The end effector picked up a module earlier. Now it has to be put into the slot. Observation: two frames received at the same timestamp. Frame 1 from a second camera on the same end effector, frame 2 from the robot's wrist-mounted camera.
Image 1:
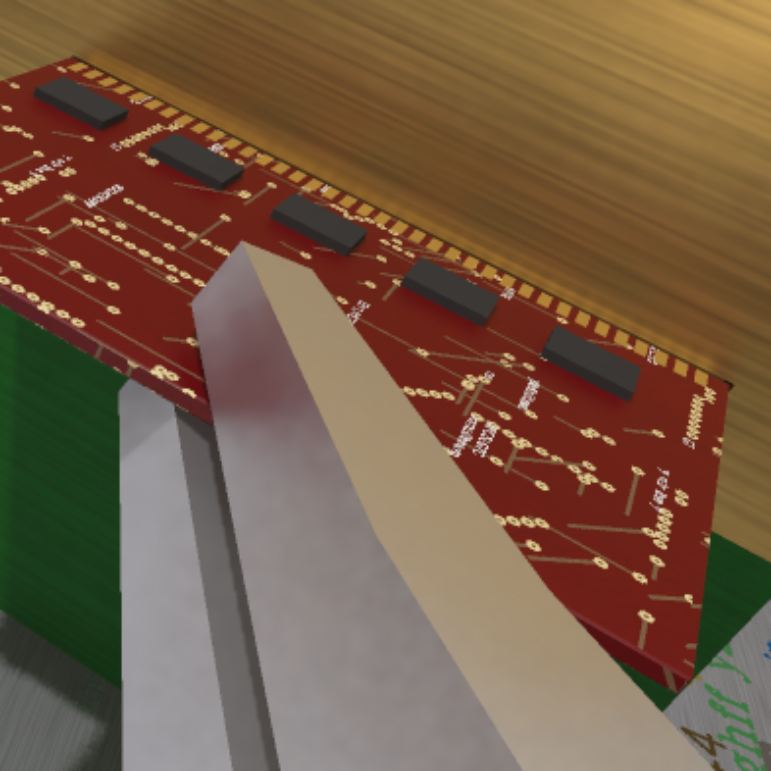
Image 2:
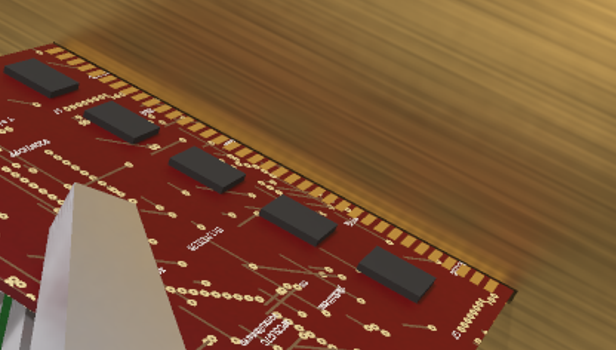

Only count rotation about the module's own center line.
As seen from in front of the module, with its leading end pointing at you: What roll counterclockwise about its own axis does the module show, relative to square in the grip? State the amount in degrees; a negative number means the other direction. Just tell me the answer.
-13
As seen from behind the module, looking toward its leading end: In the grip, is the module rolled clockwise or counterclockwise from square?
counterclockwise
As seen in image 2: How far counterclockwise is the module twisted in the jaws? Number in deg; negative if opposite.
13
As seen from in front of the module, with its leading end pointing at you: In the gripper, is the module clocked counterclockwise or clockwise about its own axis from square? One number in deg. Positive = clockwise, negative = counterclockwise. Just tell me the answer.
13
